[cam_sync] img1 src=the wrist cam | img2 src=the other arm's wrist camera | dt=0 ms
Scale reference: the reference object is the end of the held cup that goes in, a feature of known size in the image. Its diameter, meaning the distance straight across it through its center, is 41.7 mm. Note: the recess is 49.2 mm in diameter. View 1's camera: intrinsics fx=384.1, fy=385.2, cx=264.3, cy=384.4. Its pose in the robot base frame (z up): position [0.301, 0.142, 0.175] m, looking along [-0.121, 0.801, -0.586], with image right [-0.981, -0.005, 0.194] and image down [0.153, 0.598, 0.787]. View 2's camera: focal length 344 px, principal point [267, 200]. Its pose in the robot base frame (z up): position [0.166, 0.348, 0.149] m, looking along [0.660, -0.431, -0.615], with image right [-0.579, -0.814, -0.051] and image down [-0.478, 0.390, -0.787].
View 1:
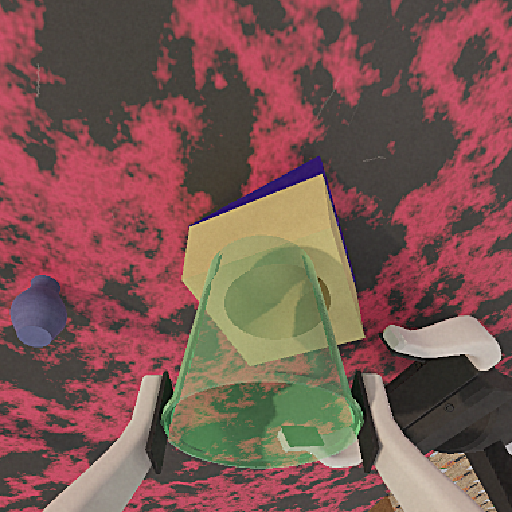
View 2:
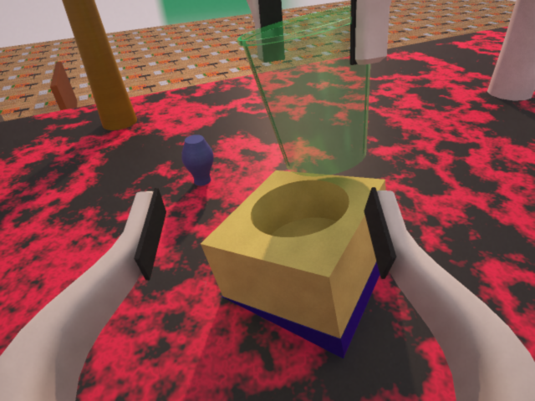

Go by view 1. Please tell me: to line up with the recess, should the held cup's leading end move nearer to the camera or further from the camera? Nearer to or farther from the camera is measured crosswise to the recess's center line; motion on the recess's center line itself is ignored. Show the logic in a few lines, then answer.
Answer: View 1: leading end at [261, 281], recess at [277, 306]
View 2: leading end at [325, 156], recess at [298, 205]
Let g be the gap along the axis, d the offset away from view 1's camera, and s the offset to the right in view 1
s ≈ -6.3 mm
In view 1 it looks -9.5 mm out along the axis: 0.72 g + 0.69 d + 0.02 s = -9.5
In view 2 it looks 22.3 mm out along the axis: 0.84 g - 0.31 d - 0.45 s = 22.3
Solving: g = 13.1 mm, d = -27.3 mm
=> further

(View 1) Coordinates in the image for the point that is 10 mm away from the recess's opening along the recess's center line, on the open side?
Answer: [277, 322]

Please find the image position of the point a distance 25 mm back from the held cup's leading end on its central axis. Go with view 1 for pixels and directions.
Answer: [262, 331]

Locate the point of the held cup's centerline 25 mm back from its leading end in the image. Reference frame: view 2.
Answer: [318, 110]

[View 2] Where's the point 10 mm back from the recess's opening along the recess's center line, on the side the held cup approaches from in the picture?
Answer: [294, 188]

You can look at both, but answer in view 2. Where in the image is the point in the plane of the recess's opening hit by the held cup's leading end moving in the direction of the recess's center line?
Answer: [328, 177]

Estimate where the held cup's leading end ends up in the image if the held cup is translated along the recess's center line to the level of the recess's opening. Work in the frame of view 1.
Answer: [261, 258]

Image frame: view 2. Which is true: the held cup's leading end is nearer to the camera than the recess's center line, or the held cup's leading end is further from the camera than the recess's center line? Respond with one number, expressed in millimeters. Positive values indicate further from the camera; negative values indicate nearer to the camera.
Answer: +21.9

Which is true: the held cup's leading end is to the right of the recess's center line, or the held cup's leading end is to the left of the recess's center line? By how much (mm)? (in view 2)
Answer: 17.6 mm right
